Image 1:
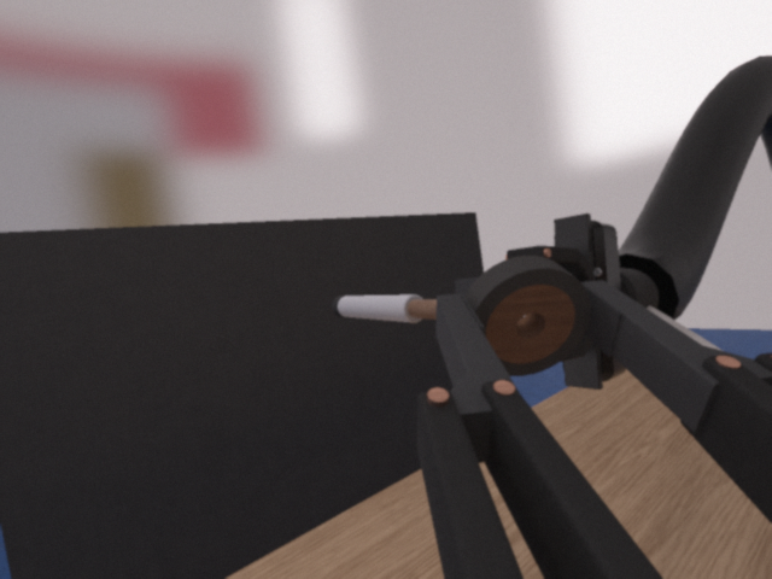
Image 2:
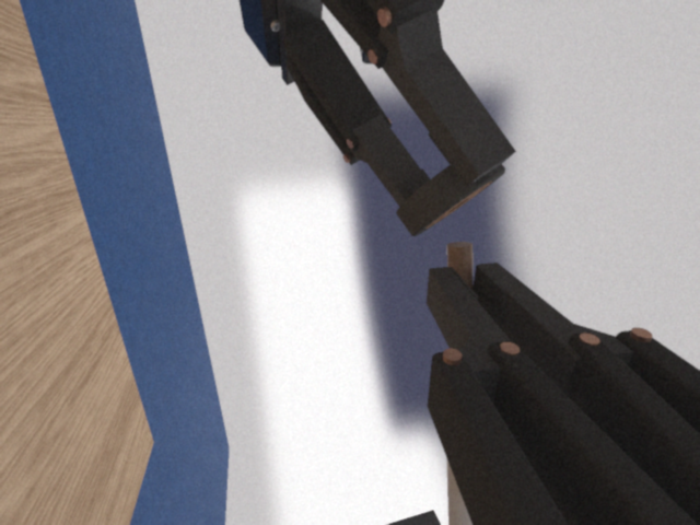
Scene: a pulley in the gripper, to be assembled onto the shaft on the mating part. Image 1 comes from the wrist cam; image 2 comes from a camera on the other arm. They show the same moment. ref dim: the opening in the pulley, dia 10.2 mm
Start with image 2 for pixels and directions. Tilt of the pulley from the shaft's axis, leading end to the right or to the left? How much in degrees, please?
34 degrees right

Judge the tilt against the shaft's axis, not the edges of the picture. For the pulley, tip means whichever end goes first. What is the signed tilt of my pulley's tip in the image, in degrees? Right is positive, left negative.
34°

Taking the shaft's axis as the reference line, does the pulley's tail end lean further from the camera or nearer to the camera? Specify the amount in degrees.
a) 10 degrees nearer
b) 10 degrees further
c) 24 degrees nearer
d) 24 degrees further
b

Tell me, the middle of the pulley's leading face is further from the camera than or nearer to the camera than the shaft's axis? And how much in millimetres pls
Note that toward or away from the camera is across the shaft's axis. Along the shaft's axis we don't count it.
4.9 mm further
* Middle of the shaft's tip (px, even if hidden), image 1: [496, 311]
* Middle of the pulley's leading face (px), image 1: [516, 309]
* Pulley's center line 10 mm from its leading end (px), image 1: [528, 323]
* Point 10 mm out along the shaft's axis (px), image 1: [516, 312]
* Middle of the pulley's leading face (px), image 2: [458, 206]
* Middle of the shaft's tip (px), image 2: [459, 244]
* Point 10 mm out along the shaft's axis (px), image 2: [459, 218]
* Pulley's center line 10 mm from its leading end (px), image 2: [442, 185]
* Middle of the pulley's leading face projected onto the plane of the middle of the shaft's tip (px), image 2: [458, 241]
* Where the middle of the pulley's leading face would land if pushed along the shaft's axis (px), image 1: [488, 308]

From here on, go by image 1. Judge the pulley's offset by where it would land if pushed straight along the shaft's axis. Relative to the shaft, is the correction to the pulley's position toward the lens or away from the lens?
Away from the lens

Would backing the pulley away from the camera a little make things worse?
No
